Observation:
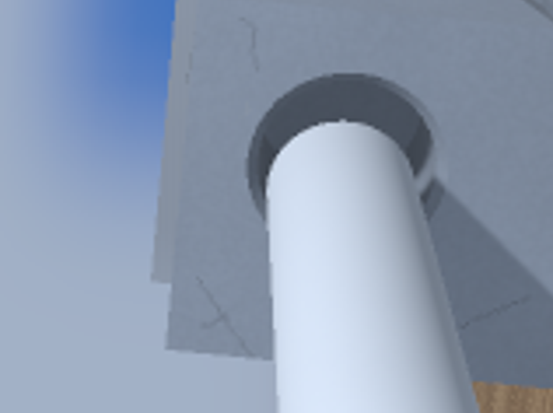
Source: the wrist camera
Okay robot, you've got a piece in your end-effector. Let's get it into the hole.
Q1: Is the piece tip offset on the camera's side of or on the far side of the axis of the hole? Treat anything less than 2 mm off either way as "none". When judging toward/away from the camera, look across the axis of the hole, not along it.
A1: none
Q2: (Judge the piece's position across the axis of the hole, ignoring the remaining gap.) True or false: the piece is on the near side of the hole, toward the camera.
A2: False
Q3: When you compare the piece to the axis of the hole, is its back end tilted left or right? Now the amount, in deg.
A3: right, 1°
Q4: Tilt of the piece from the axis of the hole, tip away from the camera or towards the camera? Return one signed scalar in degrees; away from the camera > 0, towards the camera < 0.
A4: 1
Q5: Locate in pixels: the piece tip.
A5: (340,192)
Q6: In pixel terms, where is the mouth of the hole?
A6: (347,168)
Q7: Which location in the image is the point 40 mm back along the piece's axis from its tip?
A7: (367,355)
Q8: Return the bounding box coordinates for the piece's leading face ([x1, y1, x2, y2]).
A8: [266, 121, 414, 261]
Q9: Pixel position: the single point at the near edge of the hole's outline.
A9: (338,83)
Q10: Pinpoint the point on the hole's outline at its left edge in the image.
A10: (258,177)
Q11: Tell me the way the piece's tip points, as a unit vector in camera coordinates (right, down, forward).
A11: [0.07, -0.32, 0.94]
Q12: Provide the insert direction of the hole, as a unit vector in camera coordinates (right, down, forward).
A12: [0.09, -0.34, 0.94]
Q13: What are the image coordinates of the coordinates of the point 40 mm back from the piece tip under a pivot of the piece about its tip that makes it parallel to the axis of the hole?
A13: (357,367)
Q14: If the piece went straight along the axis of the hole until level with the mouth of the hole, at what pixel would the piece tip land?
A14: (339,183)
